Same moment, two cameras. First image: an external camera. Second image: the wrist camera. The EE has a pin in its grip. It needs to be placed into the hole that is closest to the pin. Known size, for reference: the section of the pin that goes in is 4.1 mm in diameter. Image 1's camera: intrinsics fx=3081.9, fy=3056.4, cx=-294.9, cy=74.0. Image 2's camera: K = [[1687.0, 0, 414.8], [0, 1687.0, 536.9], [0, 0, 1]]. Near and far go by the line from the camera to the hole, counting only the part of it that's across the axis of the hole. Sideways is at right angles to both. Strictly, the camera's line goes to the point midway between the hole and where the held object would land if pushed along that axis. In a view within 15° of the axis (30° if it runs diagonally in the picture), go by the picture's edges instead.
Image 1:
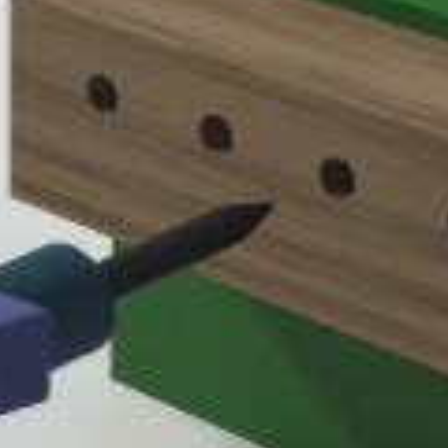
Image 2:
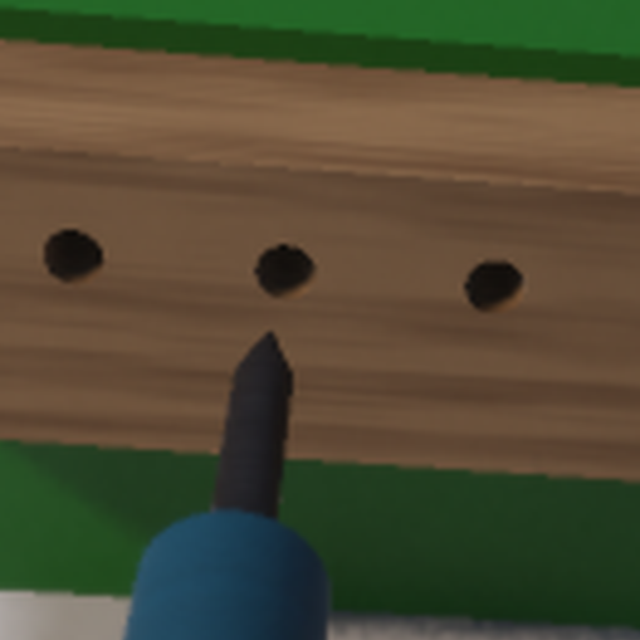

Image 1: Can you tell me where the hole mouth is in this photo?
(337, 178)

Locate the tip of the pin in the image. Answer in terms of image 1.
(272, 205)

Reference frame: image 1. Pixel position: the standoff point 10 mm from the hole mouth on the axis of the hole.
(273, 208)

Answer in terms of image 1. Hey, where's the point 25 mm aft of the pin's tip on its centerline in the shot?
(100, 284)

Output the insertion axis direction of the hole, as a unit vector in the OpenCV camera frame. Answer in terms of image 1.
[0.76, -0.27, 0.60]

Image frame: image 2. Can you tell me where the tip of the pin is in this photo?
(269, 334)

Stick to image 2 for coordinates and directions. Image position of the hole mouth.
(285, 272)

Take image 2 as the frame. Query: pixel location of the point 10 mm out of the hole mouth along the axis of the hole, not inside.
(276, 339)

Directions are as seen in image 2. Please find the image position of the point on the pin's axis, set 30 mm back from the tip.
(232, 599)

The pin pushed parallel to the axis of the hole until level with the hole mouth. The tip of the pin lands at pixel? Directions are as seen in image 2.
(278, 272)

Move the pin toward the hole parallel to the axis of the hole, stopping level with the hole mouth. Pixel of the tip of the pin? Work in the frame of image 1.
(333, 177)

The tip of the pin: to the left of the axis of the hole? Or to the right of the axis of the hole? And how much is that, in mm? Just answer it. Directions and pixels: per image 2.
Left, 0.5 mm

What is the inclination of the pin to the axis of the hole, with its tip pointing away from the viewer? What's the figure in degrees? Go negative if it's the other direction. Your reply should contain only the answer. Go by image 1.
0.0

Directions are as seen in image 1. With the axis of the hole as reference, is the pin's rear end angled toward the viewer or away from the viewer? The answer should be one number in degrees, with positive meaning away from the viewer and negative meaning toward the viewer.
0.0
